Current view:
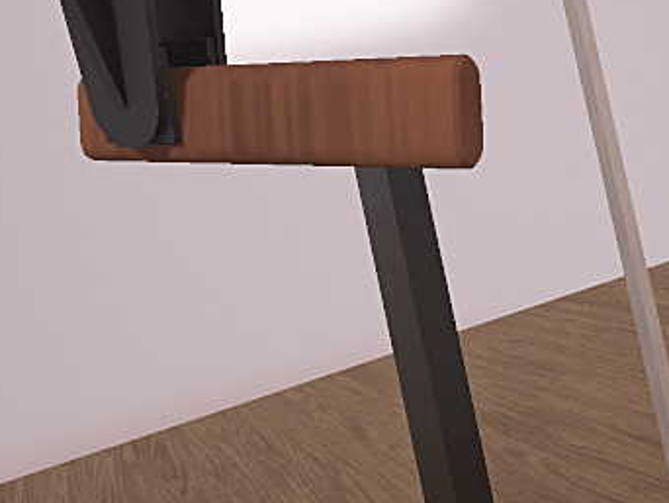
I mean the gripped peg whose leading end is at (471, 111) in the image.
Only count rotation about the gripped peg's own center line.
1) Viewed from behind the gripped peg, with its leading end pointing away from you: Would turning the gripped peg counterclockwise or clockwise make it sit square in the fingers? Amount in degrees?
9° clockwise

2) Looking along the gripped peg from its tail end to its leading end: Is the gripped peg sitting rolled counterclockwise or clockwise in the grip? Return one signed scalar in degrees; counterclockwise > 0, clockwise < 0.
9

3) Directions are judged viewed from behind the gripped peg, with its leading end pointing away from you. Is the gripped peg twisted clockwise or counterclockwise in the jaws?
Counterclockwise
